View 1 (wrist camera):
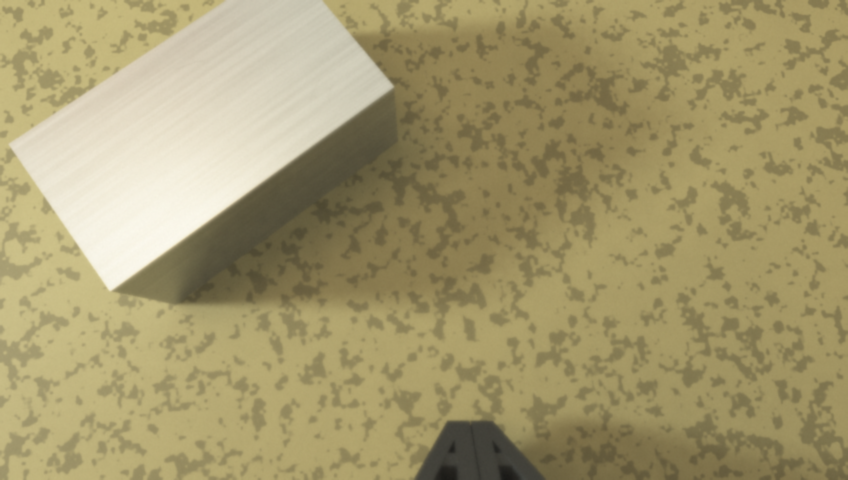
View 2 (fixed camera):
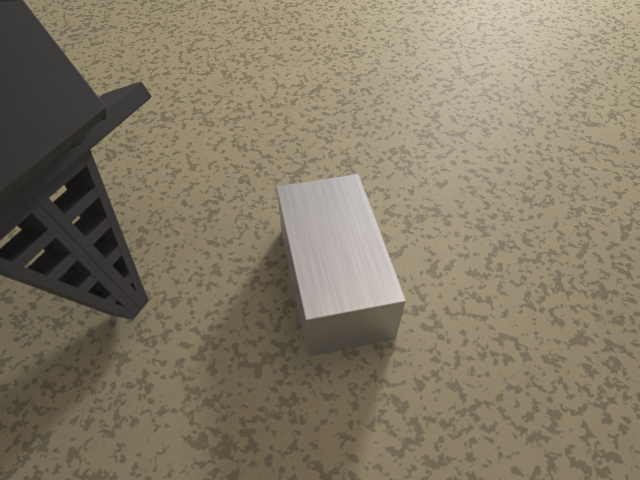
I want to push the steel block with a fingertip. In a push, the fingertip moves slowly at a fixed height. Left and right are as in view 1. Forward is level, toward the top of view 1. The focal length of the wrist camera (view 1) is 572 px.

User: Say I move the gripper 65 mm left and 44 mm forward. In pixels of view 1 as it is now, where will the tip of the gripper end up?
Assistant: [124, 213]

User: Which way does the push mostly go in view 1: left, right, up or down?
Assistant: left

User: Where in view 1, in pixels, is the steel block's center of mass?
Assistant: [228, 142]

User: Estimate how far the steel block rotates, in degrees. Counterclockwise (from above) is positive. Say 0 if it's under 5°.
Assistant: -38
